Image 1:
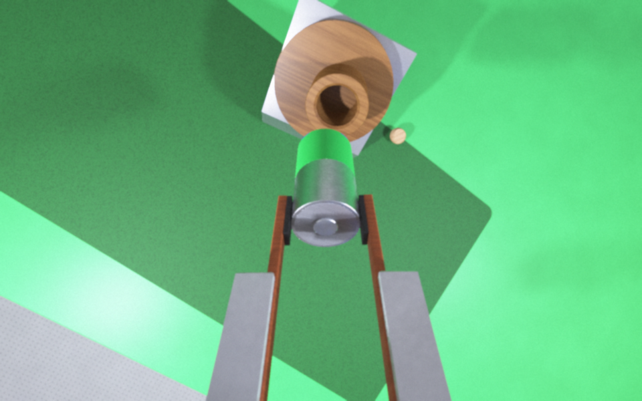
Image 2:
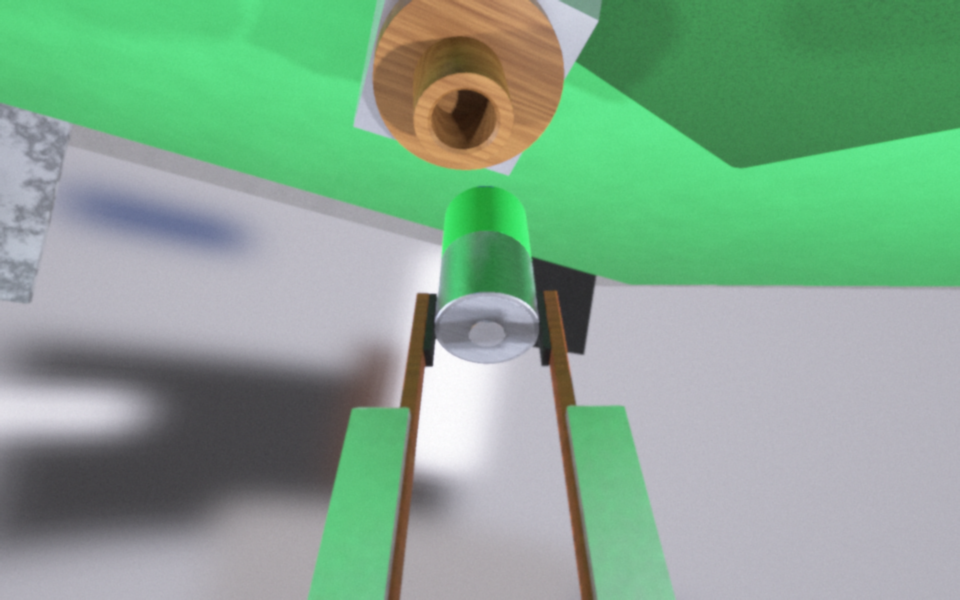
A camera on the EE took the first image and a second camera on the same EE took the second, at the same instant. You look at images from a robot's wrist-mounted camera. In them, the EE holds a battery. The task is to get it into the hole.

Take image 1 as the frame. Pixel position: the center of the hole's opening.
(336, 107)
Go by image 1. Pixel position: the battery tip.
(324, 151)
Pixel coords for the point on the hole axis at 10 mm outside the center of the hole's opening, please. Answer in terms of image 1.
(336, 111)
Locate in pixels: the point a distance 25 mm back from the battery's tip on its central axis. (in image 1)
(325, 177)
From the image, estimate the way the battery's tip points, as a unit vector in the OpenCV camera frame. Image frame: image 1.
[0.00, -0.69, 0.72]
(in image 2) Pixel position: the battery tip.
(485, 221)
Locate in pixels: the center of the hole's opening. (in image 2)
(464, 123)
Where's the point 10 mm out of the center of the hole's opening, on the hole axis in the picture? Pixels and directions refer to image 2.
(465, 134)
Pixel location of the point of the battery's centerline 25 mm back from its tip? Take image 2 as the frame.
(485, 259)
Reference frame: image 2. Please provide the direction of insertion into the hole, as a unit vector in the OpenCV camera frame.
[-0.09, -0.79, 0.60]
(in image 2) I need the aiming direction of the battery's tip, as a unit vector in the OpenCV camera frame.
[0.00, -0.69, 0.72]
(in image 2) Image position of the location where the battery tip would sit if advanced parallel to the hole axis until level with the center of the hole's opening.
(470, 116)
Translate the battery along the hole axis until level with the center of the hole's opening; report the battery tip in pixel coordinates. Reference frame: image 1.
(332, 111)
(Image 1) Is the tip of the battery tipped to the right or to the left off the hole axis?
Left
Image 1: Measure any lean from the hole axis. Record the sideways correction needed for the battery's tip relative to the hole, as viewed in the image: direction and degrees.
Right, 7°
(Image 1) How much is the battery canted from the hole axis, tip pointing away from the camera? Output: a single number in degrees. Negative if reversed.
-8
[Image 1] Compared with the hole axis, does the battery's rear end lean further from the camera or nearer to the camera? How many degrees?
8° further
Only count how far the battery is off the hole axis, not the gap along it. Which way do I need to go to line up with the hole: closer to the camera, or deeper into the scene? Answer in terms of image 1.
Closer to the camera.
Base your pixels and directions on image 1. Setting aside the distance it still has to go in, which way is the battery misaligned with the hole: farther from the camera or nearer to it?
Farther
